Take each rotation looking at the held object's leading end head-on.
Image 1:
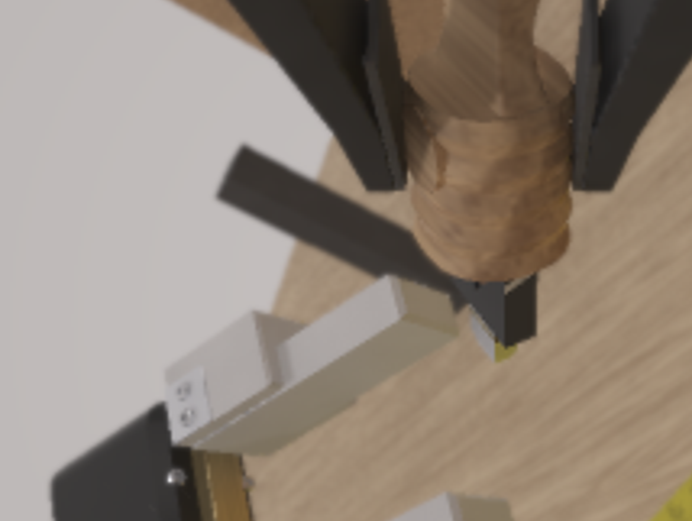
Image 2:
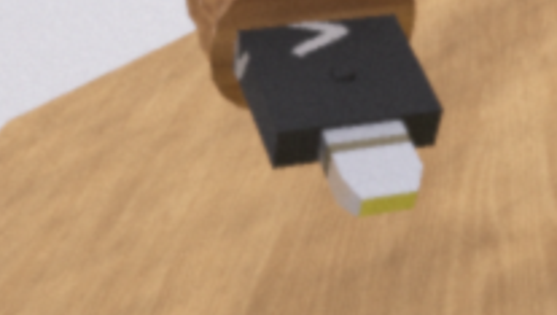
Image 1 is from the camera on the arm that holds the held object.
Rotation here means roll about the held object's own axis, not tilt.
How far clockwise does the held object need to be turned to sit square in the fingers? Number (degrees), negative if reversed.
-29
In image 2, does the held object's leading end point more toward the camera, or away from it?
Toward
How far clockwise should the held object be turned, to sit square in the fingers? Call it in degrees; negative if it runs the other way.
-29
